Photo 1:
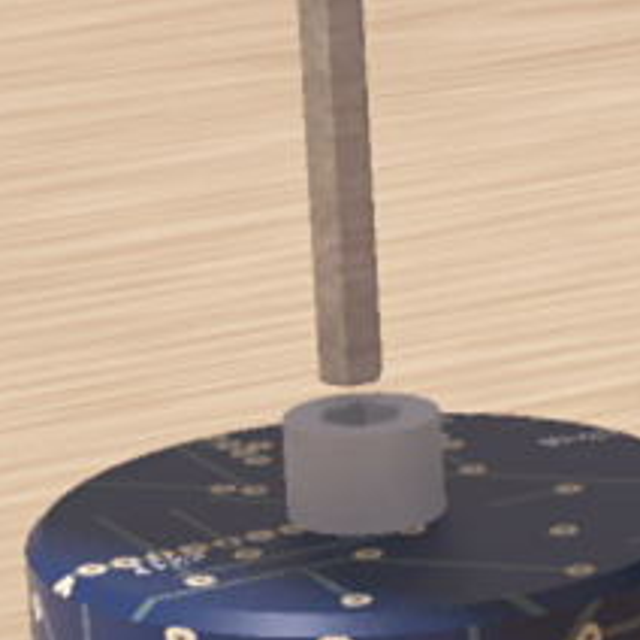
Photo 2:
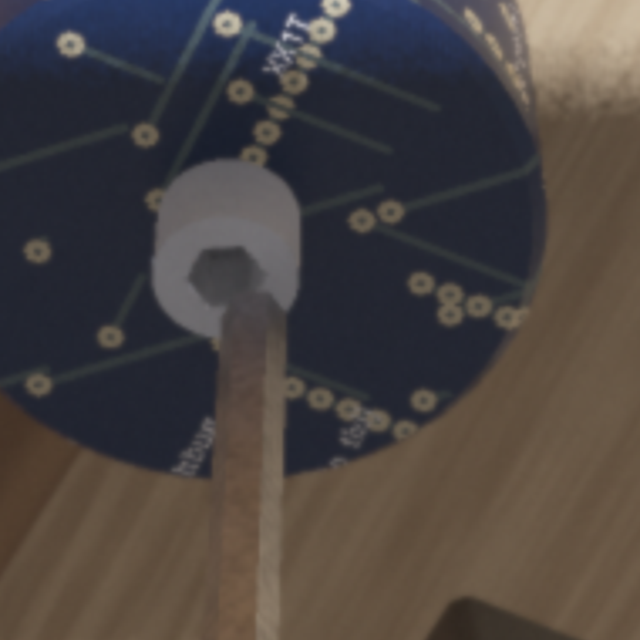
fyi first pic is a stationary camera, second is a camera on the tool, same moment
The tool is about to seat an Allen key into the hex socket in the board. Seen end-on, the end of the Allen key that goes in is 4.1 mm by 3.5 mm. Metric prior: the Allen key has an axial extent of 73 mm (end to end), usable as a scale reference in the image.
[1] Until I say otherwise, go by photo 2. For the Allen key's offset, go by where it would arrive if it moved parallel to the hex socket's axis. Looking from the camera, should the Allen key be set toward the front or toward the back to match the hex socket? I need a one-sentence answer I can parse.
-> It should be set toward the front.
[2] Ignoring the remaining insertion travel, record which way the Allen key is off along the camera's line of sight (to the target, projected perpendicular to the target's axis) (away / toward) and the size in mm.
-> Away, 1.3 mm
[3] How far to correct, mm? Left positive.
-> 1.9 mm
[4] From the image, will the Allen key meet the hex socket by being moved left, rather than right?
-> Yes
